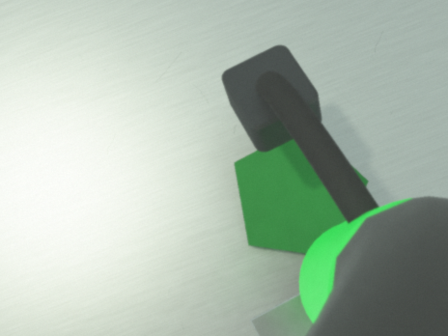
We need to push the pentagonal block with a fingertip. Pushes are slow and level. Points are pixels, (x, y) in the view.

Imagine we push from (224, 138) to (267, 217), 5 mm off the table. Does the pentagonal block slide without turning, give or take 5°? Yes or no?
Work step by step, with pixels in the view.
In the view, it goes mostly down.
The center of mass is at (297, 194).
The push's line passes left of the center of mass.
Pushing down, left of the center of mass, turns it counterclockwise.
Answer: No
